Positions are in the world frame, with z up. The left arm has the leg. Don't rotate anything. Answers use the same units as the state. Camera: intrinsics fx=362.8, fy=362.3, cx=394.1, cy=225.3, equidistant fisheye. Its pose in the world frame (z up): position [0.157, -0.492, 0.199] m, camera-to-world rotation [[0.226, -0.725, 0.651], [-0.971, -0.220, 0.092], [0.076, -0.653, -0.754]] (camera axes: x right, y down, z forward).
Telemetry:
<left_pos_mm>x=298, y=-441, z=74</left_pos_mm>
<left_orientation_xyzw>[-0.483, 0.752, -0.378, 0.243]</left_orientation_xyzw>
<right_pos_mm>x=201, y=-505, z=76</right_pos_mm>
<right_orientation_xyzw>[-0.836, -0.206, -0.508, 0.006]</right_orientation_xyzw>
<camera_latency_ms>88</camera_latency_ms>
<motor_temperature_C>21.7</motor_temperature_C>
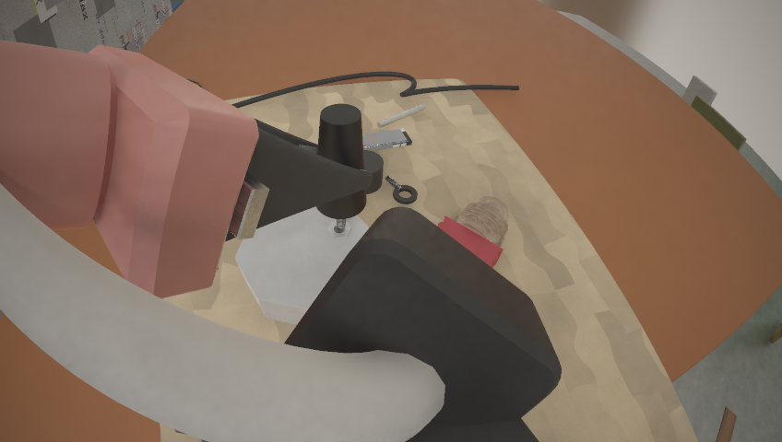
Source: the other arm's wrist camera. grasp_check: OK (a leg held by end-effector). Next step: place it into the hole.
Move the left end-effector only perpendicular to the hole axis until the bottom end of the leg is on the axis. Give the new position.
x=299, y=-439, z=74
